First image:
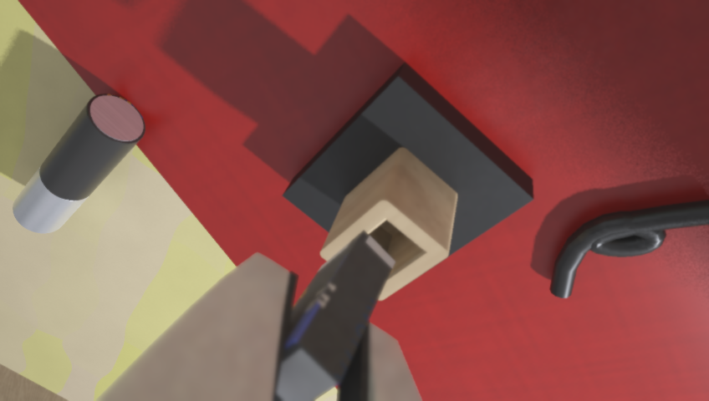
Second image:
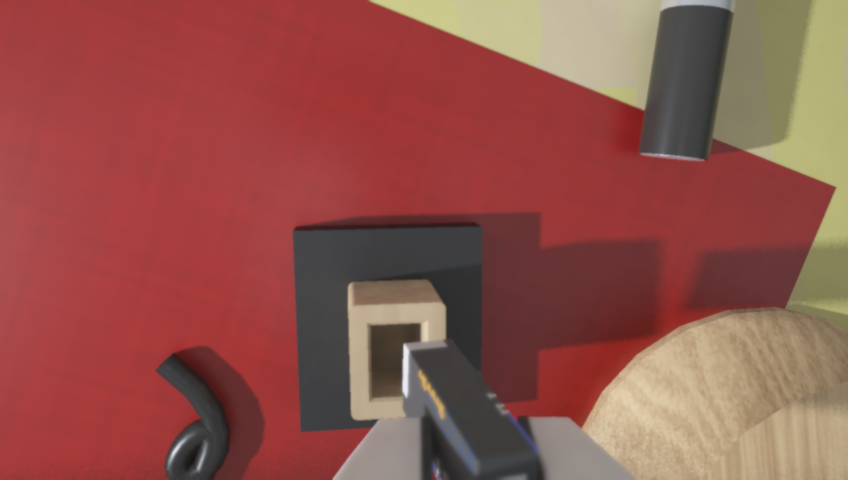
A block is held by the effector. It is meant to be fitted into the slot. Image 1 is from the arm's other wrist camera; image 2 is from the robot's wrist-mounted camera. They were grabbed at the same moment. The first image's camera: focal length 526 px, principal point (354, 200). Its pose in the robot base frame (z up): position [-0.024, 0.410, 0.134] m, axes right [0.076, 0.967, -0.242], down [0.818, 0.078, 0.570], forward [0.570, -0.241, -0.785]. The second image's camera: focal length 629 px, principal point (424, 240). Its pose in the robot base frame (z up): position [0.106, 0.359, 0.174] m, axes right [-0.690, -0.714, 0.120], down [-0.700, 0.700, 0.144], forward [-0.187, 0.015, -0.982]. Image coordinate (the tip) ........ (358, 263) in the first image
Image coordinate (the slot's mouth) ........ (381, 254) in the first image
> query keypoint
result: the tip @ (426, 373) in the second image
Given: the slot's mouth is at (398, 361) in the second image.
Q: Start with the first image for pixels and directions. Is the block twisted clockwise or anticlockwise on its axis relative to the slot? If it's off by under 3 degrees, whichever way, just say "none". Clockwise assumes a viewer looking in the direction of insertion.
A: none
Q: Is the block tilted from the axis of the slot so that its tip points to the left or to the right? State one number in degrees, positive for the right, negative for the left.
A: 6
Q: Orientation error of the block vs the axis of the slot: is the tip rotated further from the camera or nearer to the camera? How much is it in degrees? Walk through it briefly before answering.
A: If it were straight, the block would be seen about 44° from end-on
It's seen about 33° from end-on
Its tail end leans 44 - 33 = 11° nearer to the camera, so its tip points further from the camera
=> further, 11 degrees
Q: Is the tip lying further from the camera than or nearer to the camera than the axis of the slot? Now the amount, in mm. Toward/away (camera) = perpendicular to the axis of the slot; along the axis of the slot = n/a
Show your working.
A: The first image: tip at (358, 263), slot at (381, 254)
The second image: tip at (426, 373), slot at (398, 361)
Let g be the gap along the axis, d the offset away from the first image's camera, and s the offset to the right in the first image
s ≈ -4.8 mm
In the first image it looks 3.8 mm out along the axis: 0.68 g + 0.73 d + 0.02 s = 3.8
In the second image it looks 3.9 mm out along the axis: 0.34 g - 0.91 d + 0.23 s = 3.9
Solving: g = 8.3 mm, d = -2.4 mm
=> nearer, 2.4 mm
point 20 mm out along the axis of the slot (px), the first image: (363, 312)
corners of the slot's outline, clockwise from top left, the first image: (342, 255), (385, 221), (423, 252), (378, 283)
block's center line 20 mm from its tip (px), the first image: (330, 310)
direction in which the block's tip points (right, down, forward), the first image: [0.28, -0.37, 0.88]
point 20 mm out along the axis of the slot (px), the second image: (406, 395)
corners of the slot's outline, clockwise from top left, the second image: (370, 325), (424, 323), (425, 396), (371, 399)
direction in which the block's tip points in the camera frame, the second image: [-0.29, -0.27, 0.92]
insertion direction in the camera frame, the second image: [-0.12, -0.14, 0.98]
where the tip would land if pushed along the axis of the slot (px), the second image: (421, 360)
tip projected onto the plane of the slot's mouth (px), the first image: (365, 241)
